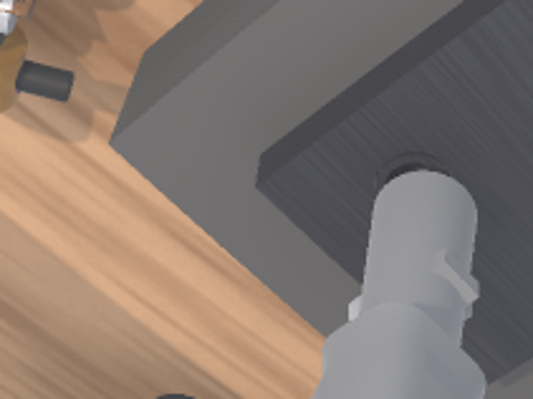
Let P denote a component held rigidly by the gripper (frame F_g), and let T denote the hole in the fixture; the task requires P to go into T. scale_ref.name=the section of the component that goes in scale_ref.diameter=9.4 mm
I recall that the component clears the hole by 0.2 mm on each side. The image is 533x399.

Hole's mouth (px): [413, 188]
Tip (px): [428, 189]
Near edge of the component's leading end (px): [427, 165]
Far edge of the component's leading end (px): [430, 213]
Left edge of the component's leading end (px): [401, 190]
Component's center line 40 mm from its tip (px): [408, 342]
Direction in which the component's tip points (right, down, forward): [0.06, -0.50, 0.87]
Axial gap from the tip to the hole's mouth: 1 mm
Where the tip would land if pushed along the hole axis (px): [428, 187]
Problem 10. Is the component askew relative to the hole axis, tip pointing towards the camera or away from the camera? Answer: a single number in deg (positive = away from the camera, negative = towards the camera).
+3.2
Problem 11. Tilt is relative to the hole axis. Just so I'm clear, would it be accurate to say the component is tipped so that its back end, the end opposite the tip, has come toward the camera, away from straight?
Yes
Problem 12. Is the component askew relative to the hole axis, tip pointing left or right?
Right
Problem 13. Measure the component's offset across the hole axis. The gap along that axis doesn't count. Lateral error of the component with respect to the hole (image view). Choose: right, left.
Right
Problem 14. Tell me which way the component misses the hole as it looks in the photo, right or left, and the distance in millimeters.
Right, 2 millimeters
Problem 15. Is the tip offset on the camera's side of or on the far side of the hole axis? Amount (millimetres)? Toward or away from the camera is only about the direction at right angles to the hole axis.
0 mm
